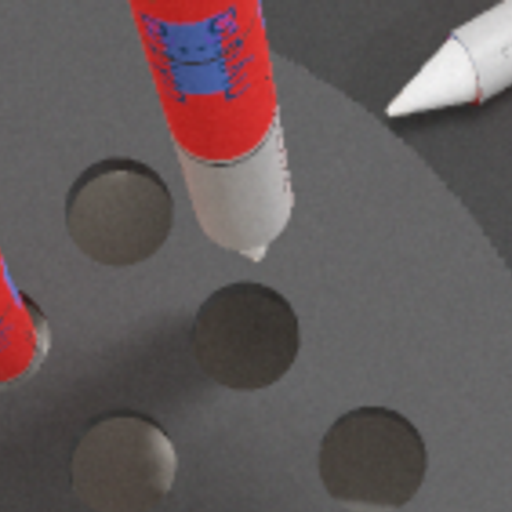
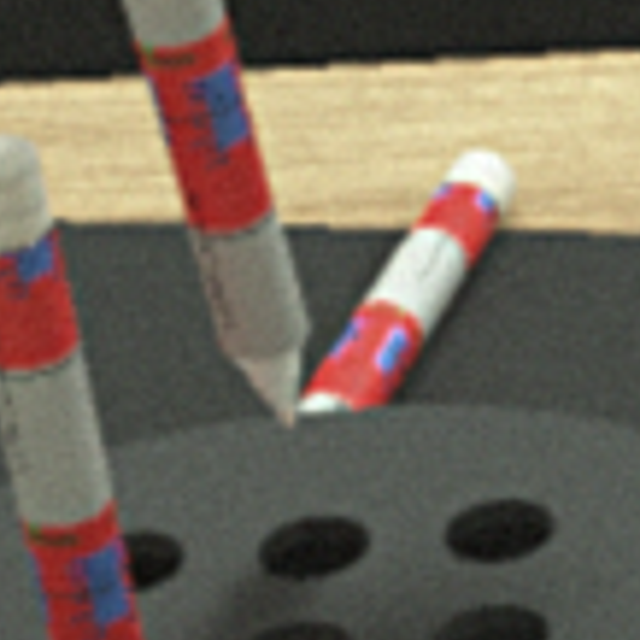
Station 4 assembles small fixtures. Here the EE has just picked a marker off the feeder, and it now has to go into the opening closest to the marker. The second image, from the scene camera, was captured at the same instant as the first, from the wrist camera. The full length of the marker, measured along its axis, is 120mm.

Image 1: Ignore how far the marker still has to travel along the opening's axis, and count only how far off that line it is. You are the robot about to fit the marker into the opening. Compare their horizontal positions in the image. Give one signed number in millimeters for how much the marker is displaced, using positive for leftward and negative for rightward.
-2.3 mm
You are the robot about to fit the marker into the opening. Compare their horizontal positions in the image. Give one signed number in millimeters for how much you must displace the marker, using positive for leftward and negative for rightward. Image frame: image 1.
+2.3 mm
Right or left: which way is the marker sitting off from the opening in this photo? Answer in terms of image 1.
right
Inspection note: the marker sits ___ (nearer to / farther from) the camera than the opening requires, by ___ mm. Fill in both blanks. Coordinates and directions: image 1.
Farther from, 3.3 mm
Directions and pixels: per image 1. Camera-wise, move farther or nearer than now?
Nearer
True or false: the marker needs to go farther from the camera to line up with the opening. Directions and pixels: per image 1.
False
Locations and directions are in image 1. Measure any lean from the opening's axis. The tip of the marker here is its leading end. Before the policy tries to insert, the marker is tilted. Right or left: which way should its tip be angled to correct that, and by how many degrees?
Left, 5 degrees
